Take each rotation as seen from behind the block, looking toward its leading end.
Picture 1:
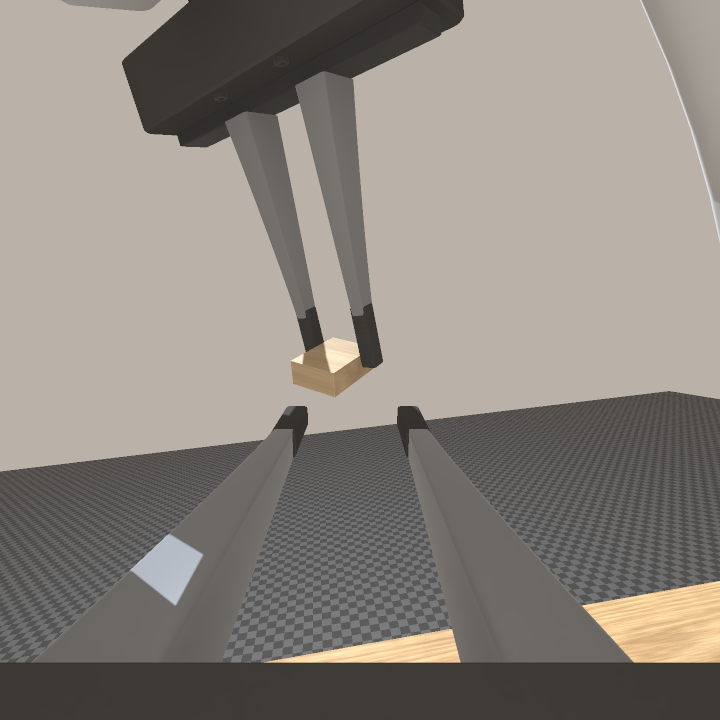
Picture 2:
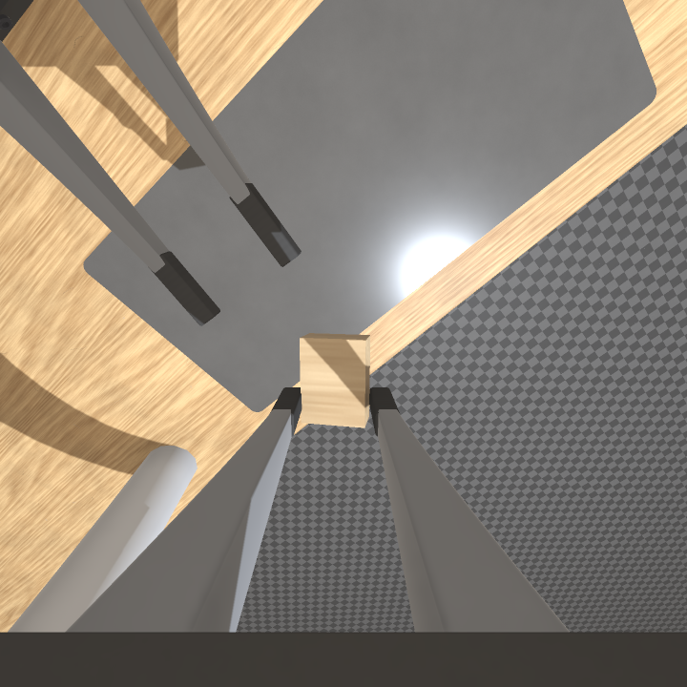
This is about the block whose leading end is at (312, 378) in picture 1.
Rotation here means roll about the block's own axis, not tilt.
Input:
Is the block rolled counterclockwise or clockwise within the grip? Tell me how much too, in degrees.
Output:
counterclockwise, 12°

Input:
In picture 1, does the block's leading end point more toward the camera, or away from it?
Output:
toward

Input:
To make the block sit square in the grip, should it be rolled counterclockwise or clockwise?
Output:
clockwise
